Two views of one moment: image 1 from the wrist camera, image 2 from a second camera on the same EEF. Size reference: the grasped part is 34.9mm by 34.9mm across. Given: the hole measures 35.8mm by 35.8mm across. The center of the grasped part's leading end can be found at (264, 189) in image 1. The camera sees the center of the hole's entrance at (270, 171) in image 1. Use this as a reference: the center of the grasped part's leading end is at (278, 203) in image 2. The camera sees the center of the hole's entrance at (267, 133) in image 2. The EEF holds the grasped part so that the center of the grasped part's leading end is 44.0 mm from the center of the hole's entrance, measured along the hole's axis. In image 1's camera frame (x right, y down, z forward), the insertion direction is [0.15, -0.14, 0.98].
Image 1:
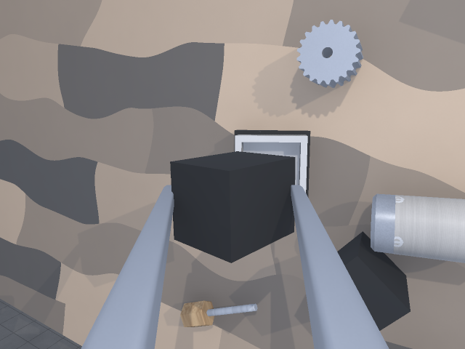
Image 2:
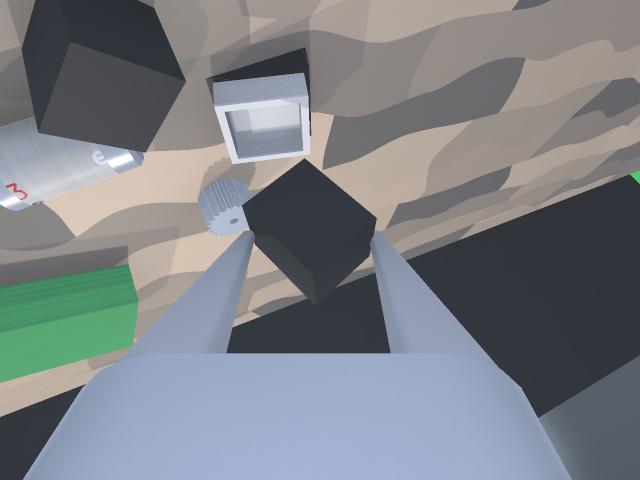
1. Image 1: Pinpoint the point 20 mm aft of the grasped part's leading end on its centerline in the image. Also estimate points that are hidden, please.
(236, 197)

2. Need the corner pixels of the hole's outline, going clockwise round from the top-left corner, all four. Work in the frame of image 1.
(241, 141), (300, 142), (299, 201), (241, 199)

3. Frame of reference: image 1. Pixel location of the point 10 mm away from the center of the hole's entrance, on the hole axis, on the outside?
(269, 174)

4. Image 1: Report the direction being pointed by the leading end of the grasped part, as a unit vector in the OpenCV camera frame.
[0.69, -0.14, 0.71]

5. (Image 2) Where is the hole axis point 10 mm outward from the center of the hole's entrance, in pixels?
(269, 148)

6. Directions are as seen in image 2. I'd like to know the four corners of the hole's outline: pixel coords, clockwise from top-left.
(224, 111), (300, 102), (303, 150), (238, 159)

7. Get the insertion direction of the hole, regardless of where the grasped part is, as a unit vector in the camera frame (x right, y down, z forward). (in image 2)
[-0.15, -0.89, 0.44]

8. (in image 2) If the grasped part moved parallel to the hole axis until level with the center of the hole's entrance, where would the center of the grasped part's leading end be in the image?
(269, 129)

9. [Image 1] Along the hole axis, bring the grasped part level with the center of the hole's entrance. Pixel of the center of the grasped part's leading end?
(268, 175)

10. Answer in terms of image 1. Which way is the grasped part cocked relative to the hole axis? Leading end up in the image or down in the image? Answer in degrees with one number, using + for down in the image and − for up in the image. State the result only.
-2

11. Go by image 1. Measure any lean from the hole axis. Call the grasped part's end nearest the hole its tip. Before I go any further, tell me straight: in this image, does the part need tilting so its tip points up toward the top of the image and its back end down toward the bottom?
No

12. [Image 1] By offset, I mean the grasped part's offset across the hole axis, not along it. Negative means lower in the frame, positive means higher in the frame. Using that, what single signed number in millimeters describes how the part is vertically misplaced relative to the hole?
-2.3 mm

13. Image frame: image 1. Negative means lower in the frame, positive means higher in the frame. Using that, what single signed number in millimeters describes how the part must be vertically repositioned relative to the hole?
+2.3 mm

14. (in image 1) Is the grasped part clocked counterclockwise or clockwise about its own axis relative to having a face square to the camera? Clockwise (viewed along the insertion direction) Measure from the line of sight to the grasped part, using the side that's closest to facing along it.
clockwise

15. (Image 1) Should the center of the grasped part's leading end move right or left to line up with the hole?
right

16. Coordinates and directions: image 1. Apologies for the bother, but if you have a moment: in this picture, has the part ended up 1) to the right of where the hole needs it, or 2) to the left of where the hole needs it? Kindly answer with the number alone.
2

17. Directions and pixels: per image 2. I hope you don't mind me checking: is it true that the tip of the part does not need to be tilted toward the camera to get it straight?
No

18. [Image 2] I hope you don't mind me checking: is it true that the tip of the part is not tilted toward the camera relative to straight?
Yes

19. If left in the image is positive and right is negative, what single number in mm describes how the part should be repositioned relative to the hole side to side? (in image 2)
+1.2 mm

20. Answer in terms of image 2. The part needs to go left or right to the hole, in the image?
Left
